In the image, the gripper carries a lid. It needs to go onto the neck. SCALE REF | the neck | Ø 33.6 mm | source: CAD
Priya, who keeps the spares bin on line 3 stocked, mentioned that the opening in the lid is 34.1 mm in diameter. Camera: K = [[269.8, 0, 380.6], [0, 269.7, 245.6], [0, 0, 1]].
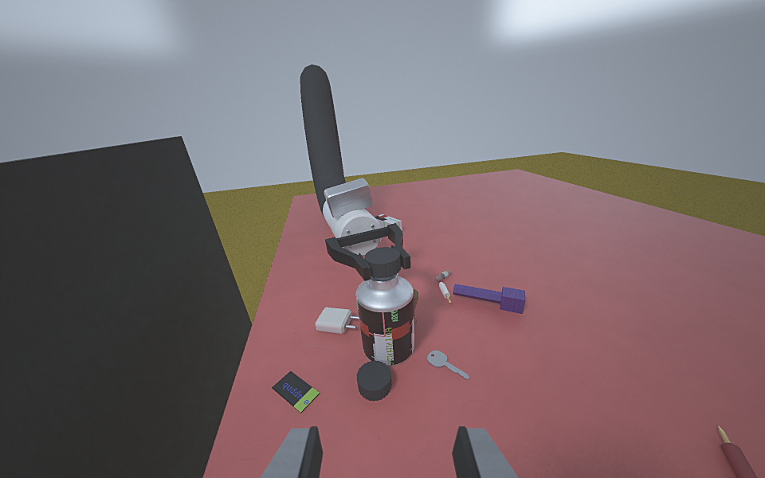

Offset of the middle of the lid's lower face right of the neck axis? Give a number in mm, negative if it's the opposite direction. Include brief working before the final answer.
Lower end at (383, 268), neck at (383, 273)
Gap along the axis ≈ 9.1 mm
Pushed straight on, it lands at (384, 275)
Its miss has a component of 1.1 px right
Scale that way ≈ 0.9 px/mm
Offset = 1.1 / 0.9 = 1.2 mm
Answer: +1.2

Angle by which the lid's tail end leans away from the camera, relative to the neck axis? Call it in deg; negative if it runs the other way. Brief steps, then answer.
Lower end at (383, 268)
10 mm back along its center line: (382, 260)
If it were straight, that would be at (383, 260)
The difference has a component of 0.1 px farther from the camera
At about 0.46 px/mm, that's 0.1 / 0.46 = 0.2 mm
Its tail end leans asin(0.2 / 10) = 1° that way, so its lower end points closer to the camera
Answer: +1

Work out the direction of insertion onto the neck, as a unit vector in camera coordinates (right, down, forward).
[0.07, 0.89, 0.45]

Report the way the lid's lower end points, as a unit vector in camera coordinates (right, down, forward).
[0.09, 0.89, 0.44]

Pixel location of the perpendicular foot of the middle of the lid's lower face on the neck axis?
(382, 266)
